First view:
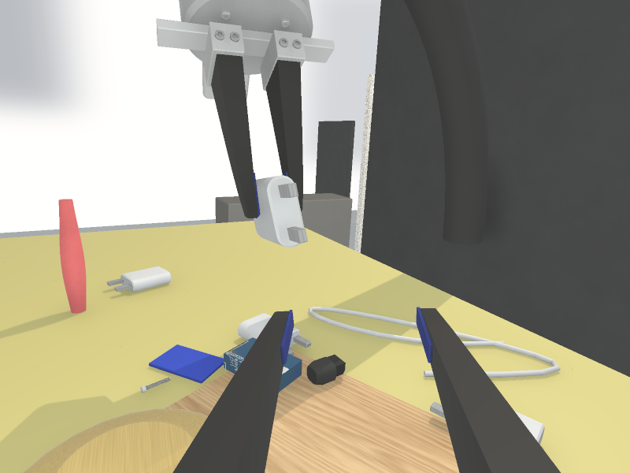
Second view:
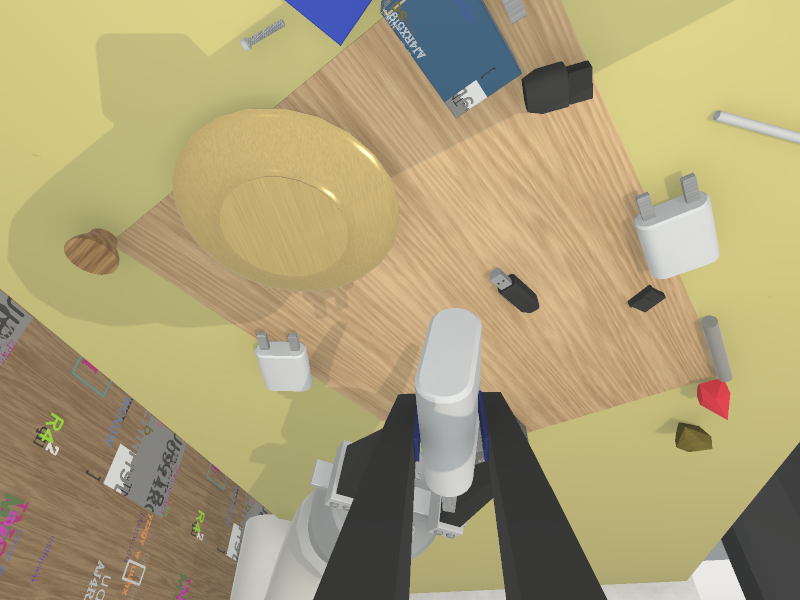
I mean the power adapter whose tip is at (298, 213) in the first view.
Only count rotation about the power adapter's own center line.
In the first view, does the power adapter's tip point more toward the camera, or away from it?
Toward
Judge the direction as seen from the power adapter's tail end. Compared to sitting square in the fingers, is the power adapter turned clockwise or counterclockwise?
Clockwise
